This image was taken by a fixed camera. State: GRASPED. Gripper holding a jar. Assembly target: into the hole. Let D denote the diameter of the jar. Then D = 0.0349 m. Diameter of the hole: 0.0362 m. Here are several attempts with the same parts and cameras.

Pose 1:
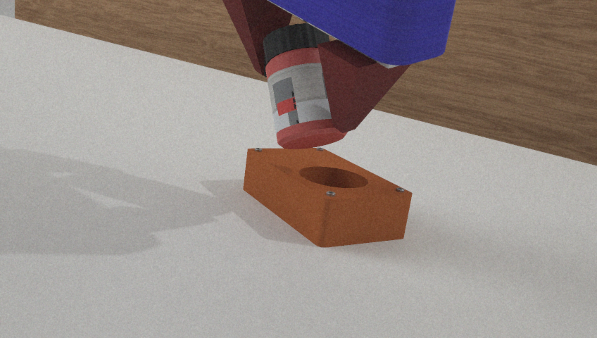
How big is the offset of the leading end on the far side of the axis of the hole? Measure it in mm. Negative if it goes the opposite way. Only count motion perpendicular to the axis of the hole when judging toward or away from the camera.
-12.1
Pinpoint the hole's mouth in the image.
(333, 176)
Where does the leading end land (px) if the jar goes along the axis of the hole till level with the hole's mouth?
(308, 179)
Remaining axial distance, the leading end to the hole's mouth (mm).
19.6 mm

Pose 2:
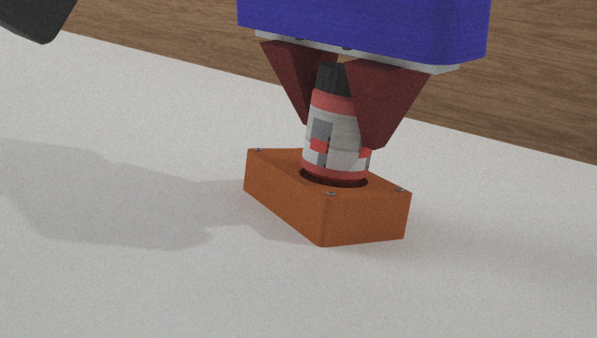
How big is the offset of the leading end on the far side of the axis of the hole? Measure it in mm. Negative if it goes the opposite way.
2.8
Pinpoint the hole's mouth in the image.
(333, 176)
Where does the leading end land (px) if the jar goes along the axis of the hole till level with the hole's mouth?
(332, 175)
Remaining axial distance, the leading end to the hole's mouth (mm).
1.8 mm

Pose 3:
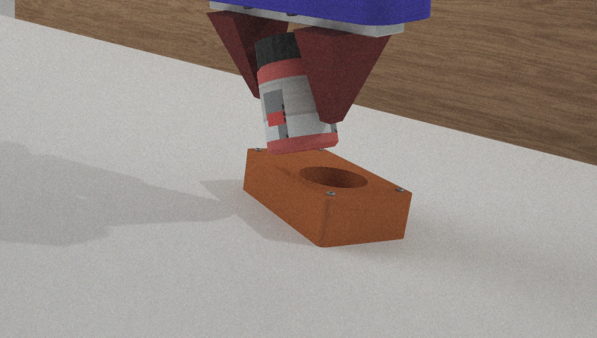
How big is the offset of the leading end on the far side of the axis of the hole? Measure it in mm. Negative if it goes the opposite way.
-14.4
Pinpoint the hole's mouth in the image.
(333, 176)
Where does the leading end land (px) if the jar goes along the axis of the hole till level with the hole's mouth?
(299, 179)
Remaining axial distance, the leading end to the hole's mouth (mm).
15.0 mm

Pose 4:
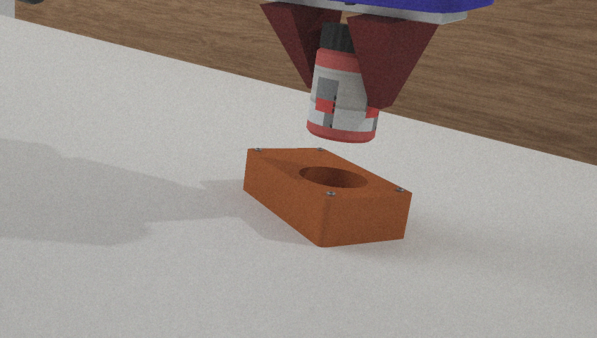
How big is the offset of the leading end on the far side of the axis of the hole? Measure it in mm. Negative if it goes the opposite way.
0.0
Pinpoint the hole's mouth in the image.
(333, 176)
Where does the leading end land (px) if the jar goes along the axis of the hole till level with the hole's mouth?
(333, 176)
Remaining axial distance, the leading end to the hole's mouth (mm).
22.1 mm

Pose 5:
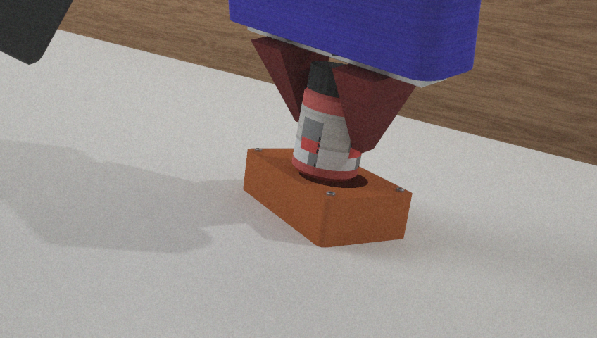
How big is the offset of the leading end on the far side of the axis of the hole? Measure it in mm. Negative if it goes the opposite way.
5.1
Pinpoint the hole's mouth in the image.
(333, 176)
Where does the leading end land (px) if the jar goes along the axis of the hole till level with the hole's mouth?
(323, 172)
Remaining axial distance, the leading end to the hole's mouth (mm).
1.2 mm

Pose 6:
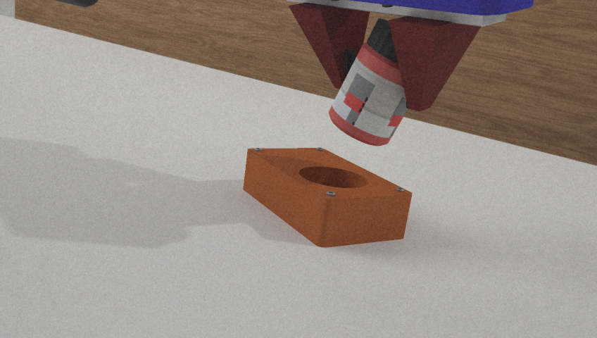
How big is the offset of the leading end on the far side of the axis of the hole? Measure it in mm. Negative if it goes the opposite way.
8.9
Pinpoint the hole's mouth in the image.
(333, 176)
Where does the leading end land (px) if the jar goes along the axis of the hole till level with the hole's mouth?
(349, 174)
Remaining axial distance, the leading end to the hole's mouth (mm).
24.7 mm

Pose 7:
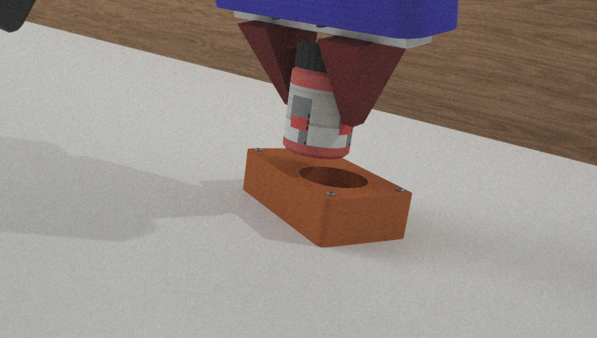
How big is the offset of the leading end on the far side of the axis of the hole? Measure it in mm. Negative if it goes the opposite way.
4.8
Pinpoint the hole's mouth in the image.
(333, 176)
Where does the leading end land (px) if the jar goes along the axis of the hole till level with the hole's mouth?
(312, 171)
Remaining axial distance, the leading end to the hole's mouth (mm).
11.0 mm

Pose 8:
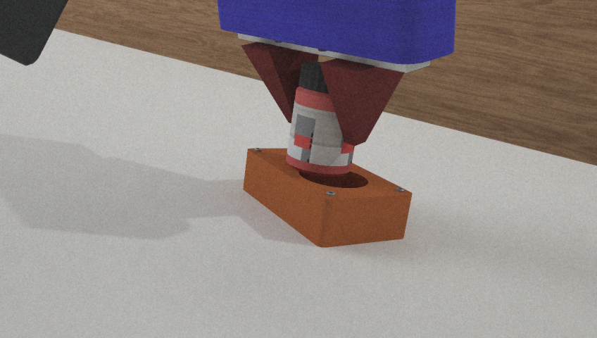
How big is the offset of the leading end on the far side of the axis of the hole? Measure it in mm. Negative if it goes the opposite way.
11.6
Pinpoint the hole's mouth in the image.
(333, 176)
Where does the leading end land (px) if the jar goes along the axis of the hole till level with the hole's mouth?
(317, 168)
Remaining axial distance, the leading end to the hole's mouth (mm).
0.4 mm
